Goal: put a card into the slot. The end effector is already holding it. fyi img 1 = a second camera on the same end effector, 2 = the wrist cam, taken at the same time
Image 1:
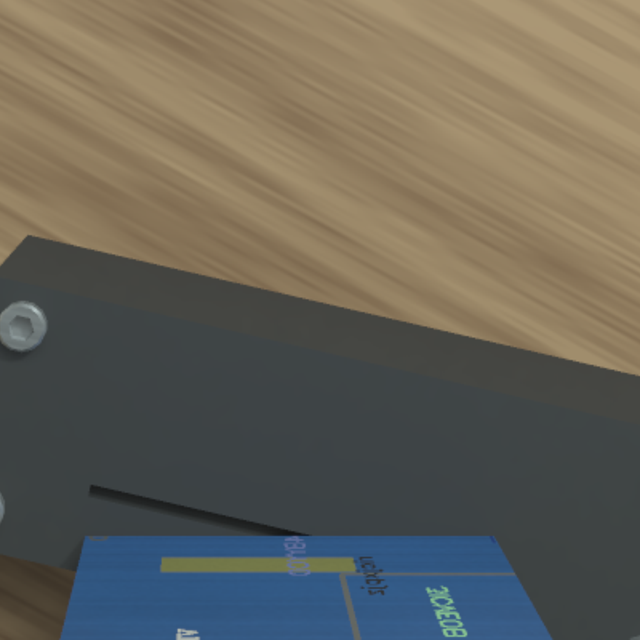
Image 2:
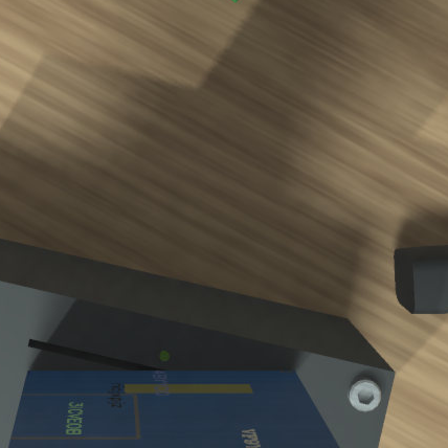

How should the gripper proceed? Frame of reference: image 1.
Turn the card 13.0° clockwise, as seen from its tail end. Then slide it straight in.
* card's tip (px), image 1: x=289, y=539
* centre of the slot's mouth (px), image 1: x=290, y=536
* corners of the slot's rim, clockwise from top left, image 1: x=95, y=485, x=488, y=576, x=485, y=588, x=93, y=497
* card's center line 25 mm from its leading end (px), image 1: x=302, y=622
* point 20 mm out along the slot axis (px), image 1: x=301, y=601
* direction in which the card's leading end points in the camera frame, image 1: [0.00, 0.00, 1.00]
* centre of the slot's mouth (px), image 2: x=160, y=373
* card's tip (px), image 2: x=161, y=372
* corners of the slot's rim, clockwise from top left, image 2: x=32, y=339, x=289, y=398, x=287, y=406, x=31, y=347
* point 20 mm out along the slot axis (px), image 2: x=166, y=414
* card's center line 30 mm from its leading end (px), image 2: x=171, y=437
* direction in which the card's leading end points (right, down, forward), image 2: [0.00, 0.00, 1.00]
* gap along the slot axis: 0.0002 m
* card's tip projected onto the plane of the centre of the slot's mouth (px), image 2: x=161, y=372
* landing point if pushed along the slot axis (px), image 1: x=289, y=538
